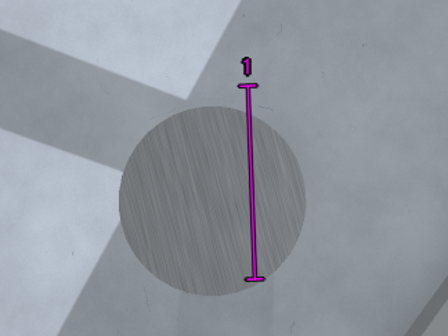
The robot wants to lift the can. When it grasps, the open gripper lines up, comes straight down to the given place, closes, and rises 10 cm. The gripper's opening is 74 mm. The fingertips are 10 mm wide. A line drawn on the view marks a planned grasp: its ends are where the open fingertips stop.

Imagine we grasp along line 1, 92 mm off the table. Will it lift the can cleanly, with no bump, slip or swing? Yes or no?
Yes
